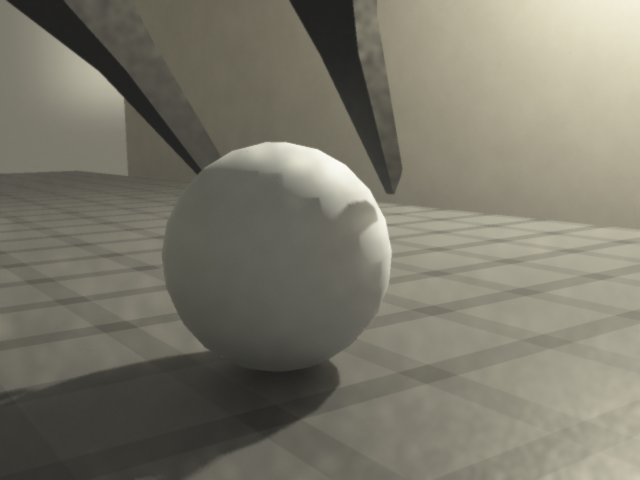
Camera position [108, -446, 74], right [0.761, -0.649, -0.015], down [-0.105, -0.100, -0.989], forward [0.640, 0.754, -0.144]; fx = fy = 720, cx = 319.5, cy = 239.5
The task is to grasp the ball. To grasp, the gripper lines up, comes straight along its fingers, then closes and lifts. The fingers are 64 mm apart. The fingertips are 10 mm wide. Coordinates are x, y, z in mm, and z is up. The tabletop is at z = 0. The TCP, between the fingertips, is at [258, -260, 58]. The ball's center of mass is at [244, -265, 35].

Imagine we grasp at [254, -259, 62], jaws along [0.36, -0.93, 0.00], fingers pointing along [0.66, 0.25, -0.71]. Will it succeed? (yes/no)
no
